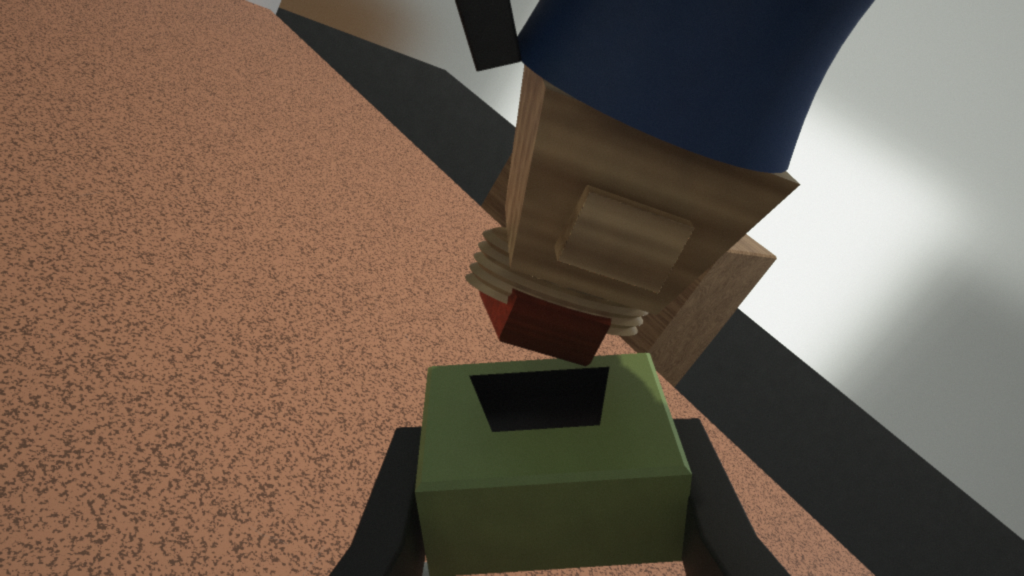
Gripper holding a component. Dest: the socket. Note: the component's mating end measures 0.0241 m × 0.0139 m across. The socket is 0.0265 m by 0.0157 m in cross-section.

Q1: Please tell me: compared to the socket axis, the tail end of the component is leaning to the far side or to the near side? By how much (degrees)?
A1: 2° to the far side
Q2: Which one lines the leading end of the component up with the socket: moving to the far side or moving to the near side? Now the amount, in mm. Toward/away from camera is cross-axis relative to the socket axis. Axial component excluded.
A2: 6.9 mm to the near side
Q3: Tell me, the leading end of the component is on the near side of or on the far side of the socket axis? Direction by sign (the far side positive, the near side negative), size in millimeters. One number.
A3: 6.9
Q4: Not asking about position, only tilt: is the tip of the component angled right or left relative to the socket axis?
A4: Left
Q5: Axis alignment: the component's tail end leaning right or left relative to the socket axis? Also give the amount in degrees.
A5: 24° right
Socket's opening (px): [542, 398]
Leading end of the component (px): [540, 332]
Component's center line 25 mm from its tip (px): [597, 212]
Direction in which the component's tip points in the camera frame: [-0.35, 0.82, 0.46]
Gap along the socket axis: 9.4 mm
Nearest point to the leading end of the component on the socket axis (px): [541, 355]
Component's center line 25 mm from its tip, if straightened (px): [535, 205]
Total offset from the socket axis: 6.9 mm
